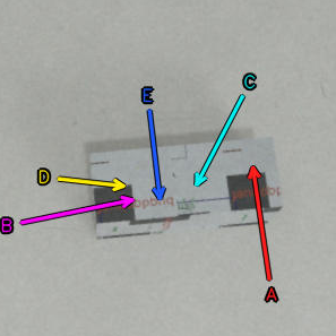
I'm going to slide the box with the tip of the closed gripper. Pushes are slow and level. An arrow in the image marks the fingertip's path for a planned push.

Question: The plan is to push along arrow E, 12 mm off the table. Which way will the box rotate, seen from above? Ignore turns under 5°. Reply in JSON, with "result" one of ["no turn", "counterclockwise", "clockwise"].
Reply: {"result": "counterclockwise"}
